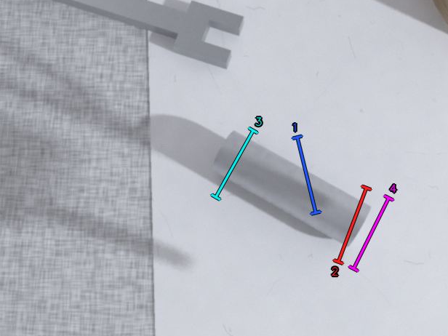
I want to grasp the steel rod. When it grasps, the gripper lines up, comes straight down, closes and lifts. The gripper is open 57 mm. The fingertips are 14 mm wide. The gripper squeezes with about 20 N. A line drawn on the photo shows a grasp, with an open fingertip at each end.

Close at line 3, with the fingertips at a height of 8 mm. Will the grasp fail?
Yes
